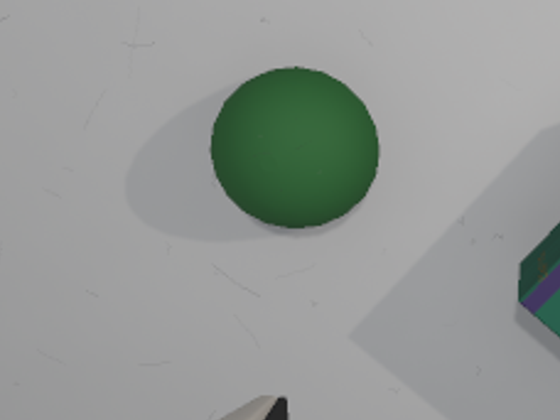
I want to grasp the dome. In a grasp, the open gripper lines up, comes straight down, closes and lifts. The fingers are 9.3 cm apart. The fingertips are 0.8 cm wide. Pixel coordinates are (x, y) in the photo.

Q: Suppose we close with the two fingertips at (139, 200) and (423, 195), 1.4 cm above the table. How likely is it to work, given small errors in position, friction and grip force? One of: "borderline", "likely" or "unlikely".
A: unlikely
